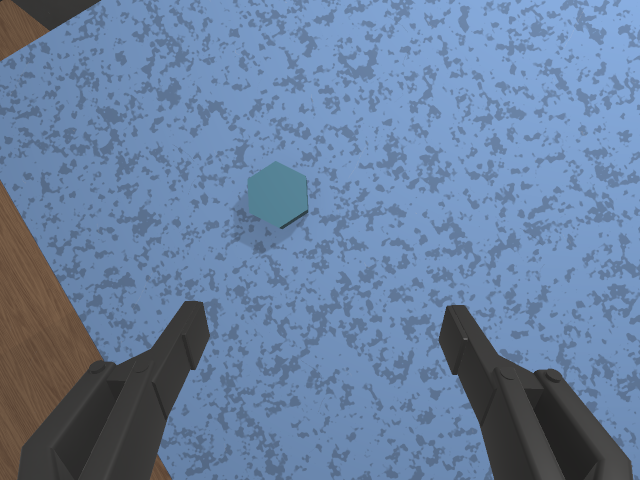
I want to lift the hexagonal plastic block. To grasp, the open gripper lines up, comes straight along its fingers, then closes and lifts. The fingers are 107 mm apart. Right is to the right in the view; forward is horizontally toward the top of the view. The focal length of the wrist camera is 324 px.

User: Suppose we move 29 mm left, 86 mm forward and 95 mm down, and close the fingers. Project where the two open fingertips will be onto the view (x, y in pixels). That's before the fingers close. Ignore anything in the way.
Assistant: (215, 178) and (356, 179)

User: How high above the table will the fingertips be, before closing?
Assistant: 16 mm

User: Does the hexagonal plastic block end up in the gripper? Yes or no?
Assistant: Yes
